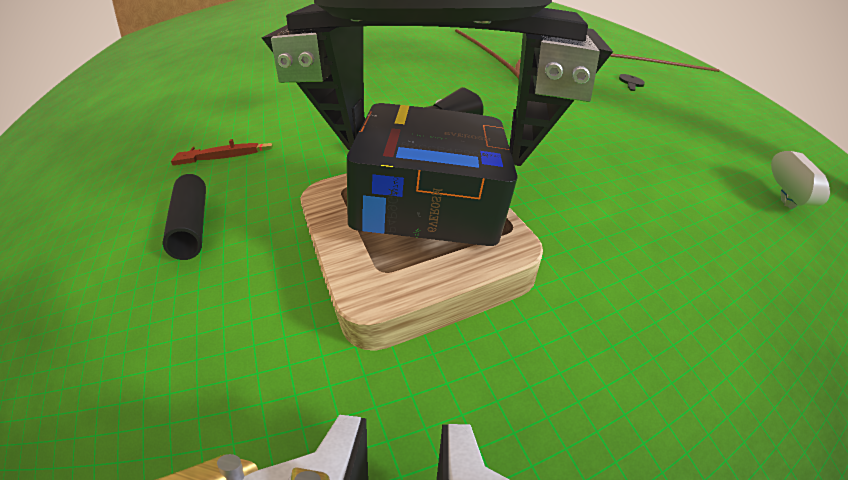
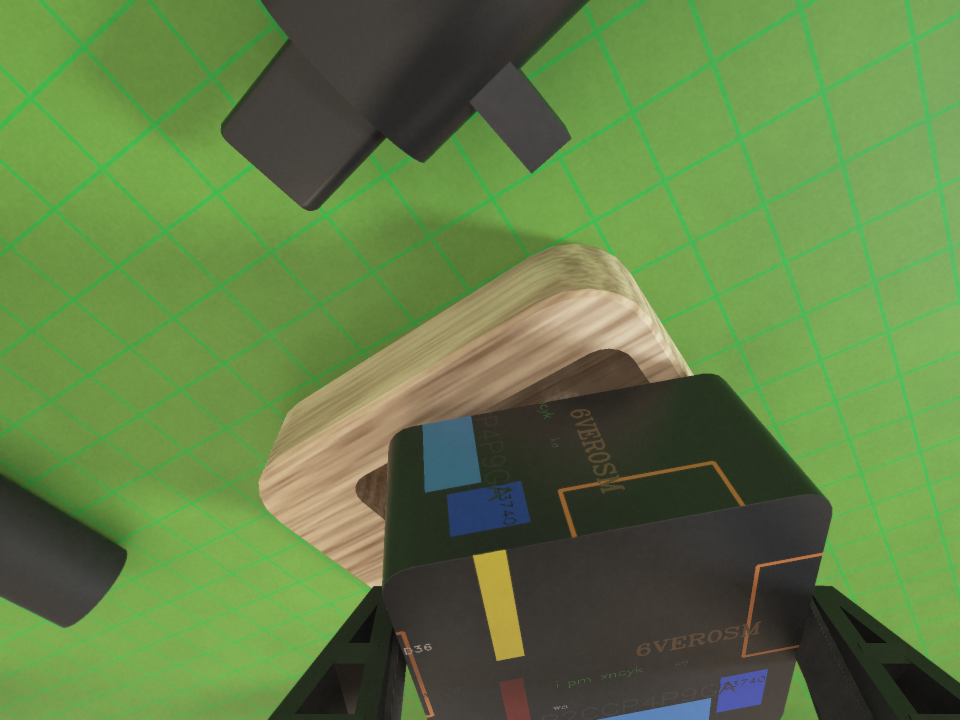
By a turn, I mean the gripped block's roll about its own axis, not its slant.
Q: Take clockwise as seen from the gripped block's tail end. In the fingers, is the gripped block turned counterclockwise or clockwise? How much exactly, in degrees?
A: counterclockwise, 8 degrees
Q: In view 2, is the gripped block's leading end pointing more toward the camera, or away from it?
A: away
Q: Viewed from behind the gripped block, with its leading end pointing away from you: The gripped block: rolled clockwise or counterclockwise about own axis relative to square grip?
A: counterclockwise
